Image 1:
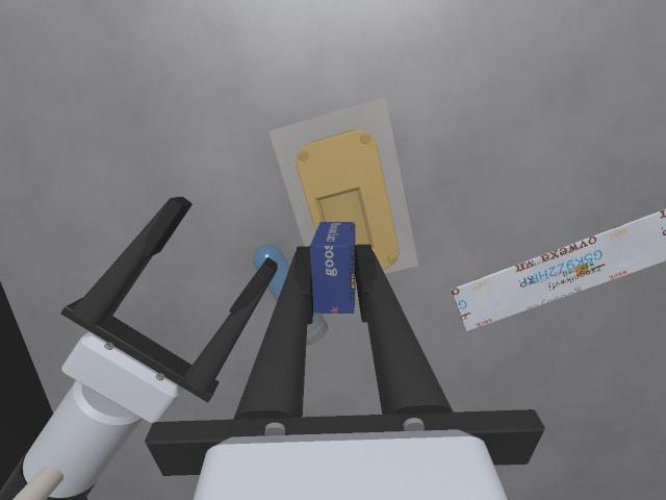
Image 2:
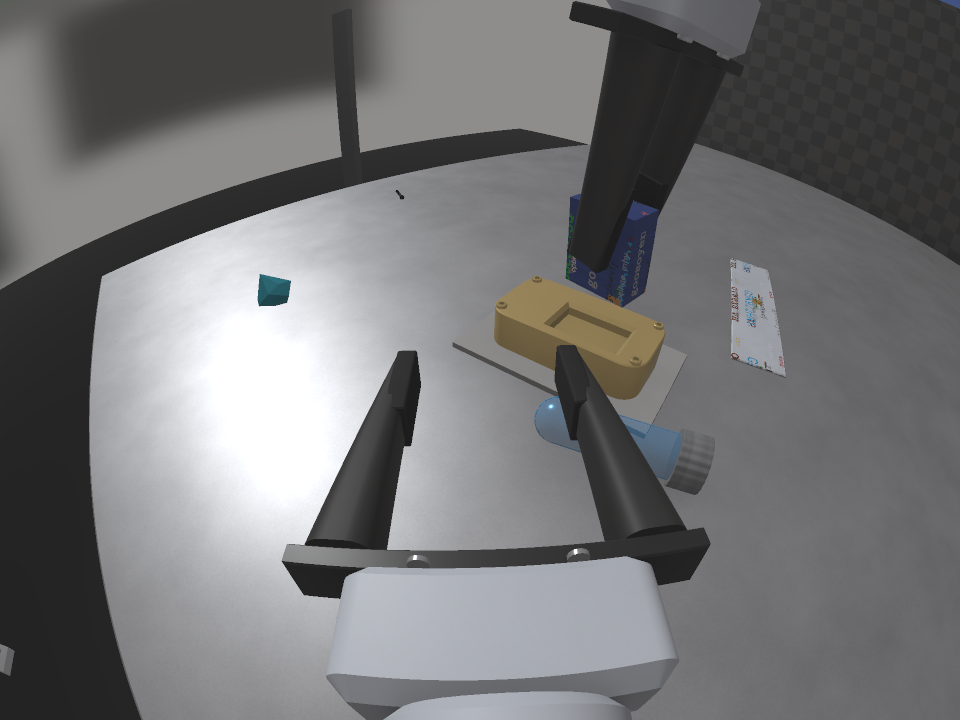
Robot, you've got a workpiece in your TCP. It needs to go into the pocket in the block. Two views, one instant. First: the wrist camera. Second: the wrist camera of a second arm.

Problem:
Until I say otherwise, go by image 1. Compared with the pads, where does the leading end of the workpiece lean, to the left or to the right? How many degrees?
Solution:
Right, 5°

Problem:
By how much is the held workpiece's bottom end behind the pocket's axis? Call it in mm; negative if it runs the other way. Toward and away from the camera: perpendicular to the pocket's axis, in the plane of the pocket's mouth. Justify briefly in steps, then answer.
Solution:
Image 1: leading end at [338, 250], pocket at [345, 225]
Image 2: leading end at [605, 285], pocket at [591, 326]
Let g be the gap along the axis, d the offset away from image 1's camera, and s the offset to the right in image 1
s ≈ -5.3 mm
In image 1 it looks 12.9 mm out along the axis: 0.27 g + 0.96 d + 0.04 s = 12.9
In image 2 it looks 19.2 mm out along the axis: 0.84 g - 0.26 d + 0.48 s = 19.2
Solving: g = 27.7 mm, d = 5.9 mm
So: 5.9

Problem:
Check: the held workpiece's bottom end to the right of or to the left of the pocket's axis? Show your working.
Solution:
Leading end at [338, 250], pocket at [345, 225]
Gap along the axis ≈ 27.7 mm
Pushed straight in, it lands at [337, 235]
Its miss has a component of 8.8 px to the left
Scale that way ≈ 1.66 px/mm
Offset = 8.8 / 1.66 = 5.3 mm
So: Left

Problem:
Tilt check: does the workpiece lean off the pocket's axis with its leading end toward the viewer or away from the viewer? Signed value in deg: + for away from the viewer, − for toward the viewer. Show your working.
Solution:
Leading end at [338, 250]
30 mm back along its center line: [334, 272]
If it were straight, that would be at [339, 273]
The difference has a component of 0.9 px toward the viewer
At about 2.03 px/mm, that's 0.9 / 2.03 = 0.4 mm
Its tail end leans asin(0.4 / 30) = 1° that way, so its leading end points away from the viewer
So: 1

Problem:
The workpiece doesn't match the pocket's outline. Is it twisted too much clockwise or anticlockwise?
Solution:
clockwise

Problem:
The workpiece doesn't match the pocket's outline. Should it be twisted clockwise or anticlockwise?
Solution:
anticlockwise
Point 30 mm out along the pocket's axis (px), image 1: [347, 240]
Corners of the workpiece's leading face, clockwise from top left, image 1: [320, 222], [355, 221], [355, 277], [322, 277]
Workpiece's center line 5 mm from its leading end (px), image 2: [606, 275]
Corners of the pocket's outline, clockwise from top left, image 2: [548, 323], [569, 304], [633, 329], [616, 351]
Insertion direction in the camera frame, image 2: [-0.01, 0.78, 0.63]
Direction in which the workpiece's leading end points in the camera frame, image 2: [0.05, 0.75, 0.66]
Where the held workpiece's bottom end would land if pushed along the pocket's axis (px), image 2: [595, 335]

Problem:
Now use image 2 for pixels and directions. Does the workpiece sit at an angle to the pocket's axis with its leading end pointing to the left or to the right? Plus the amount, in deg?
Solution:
Right, 3°
